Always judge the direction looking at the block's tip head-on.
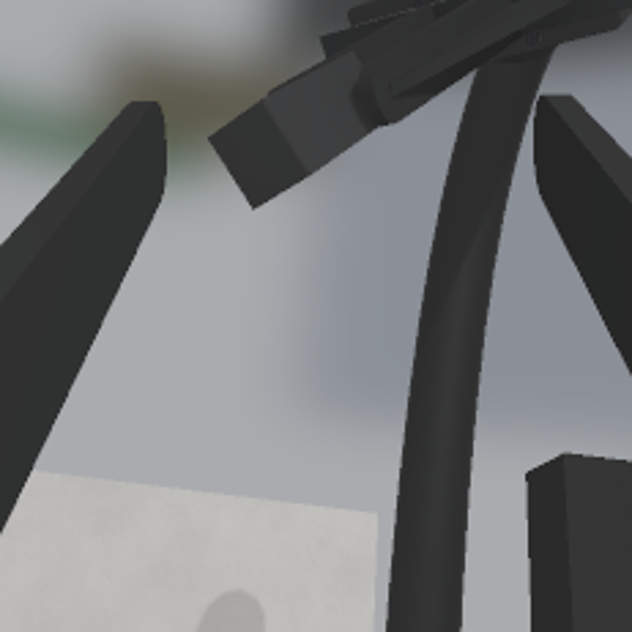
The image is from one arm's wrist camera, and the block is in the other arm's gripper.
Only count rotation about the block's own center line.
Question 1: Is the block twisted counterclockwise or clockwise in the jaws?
counterclockwise
